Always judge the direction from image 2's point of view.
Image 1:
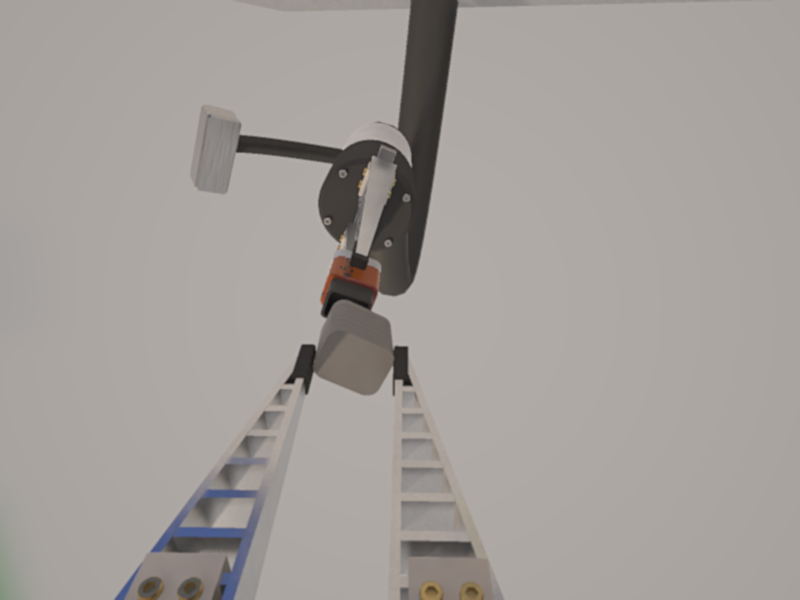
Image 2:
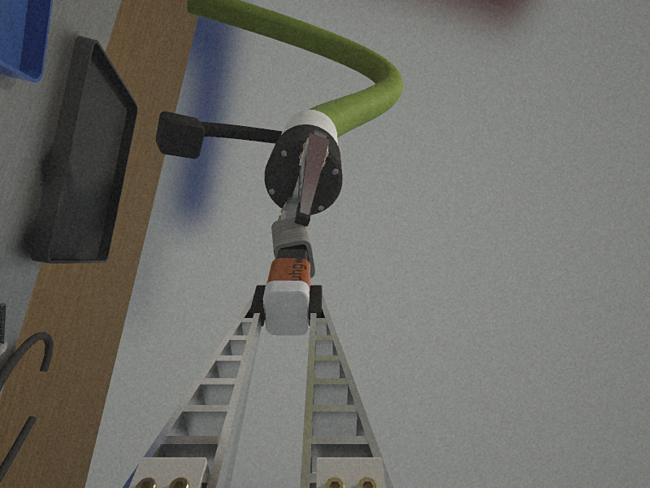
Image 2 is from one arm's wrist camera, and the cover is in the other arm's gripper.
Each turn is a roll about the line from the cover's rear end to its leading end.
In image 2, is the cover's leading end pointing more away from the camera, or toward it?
Toward
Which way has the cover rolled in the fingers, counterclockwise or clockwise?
Counterclockwise
